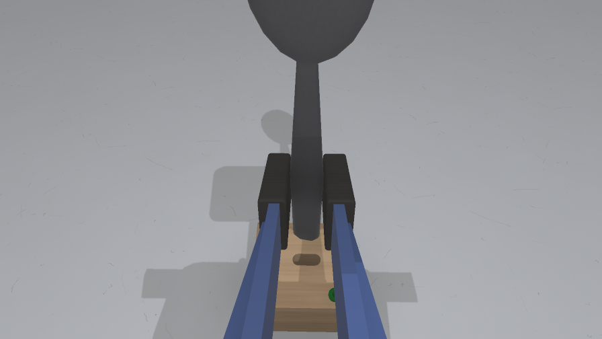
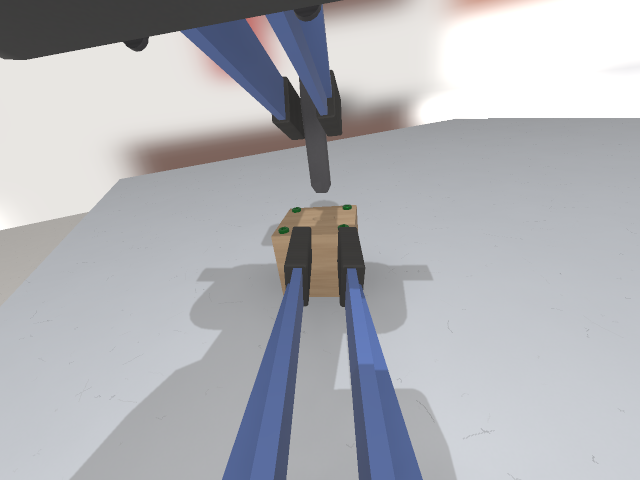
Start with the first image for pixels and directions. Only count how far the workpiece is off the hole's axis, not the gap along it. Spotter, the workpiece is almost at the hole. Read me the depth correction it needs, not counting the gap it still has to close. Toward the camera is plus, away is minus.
+4.0 mm
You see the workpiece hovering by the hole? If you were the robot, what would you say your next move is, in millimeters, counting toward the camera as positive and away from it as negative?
+4.0 mm
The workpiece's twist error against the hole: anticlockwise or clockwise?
The twist error is clockwise.
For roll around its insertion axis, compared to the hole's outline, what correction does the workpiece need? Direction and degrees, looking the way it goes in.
Counterclockwise 10°
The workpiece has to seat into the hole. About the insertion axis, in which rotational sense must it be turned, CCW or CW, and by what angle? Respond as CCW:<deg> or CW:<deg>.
CCW:10
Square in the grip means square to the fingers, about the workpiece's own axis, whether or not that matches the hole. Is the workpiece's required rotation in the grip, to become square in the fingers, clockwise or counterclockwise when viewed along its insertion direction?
Counterclockwise
